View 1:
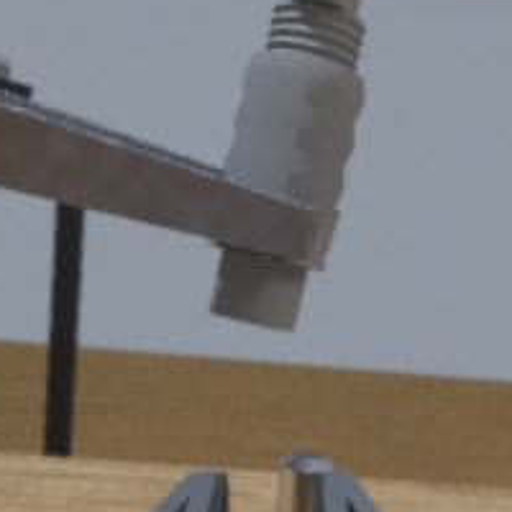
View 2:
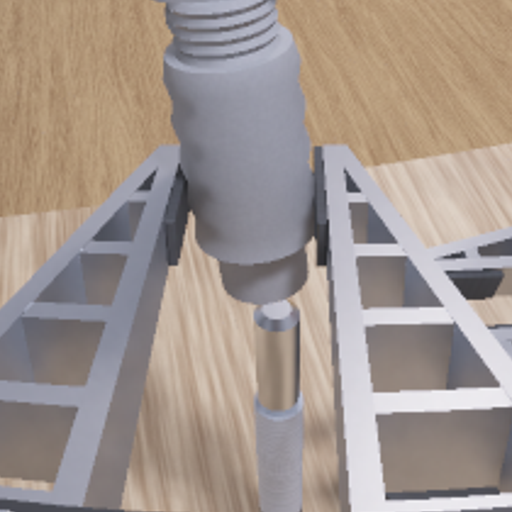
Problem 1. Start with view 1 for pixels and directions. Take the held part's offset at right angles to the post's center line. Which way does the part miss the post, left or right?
left

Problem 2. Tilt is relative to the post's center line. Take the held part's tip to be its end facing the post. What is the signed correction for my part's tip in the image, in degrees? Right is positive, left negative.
8°

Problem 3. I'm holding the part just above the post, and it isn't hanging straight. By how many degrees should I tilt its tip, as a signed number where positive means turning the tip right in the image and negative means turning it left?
8°

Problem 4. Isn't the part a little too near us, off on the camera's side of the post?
No

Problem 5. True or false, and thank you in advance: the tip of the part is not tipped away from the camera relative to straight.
True
